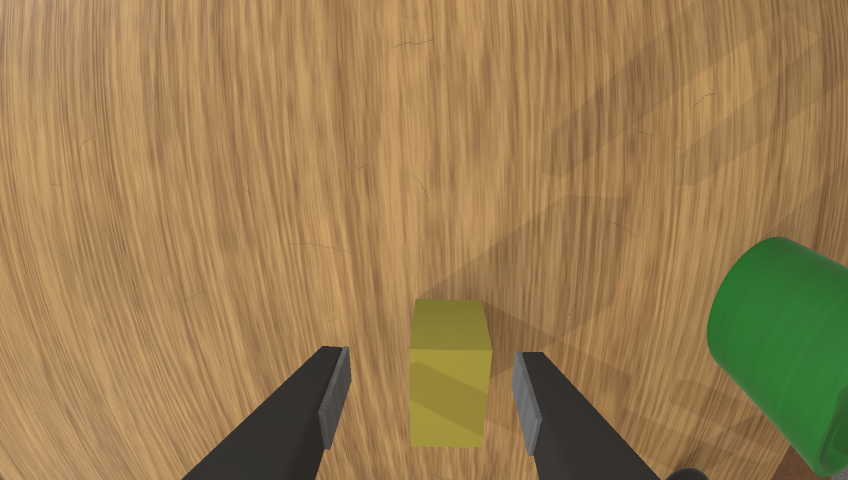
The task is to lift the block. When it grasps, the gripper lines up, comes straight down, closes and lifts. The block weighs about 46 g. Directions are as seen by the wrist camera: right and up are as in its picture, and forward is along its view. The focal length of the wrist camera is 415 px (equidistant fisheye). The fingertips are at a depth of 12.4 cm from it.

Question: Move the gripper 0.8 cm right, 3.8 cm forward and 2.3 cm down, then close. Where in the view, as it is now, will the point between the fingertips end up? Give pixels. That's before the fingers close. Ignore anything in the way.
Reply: (449, 390)

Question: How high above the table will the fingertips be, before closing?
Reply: 2.0 cm

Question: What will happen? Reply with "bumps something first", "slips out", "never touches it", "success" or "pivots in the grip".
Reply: success

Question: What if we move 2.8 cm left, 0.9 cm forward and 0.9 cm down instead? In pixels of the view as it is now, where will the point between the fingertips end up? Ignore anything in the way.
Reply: (347, 383)

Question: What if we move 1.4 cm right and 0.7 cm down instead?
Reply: (475, 386)

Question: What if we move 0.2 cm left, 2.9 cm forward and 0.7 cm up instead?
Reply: (426, 327)
